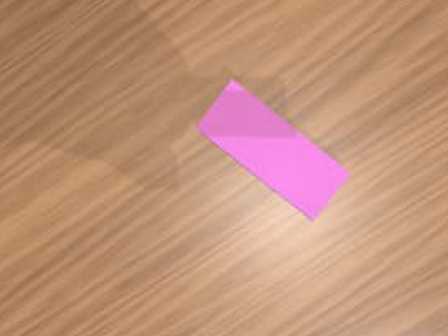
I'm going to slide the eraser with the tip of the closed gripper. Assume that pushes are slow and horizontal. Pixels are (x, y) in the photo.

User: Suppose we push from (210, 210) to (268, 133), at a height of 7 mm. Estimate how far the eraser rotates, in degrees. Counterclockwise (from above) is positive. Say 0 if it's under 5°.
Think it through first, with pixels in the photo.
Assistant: In the photo, it goes mostly up.
The center of mass is at (273, 152).
The push's line passes left of the center of mass.
Pushing up, left of the center of mass, turns it clockwise.
Answer: -35
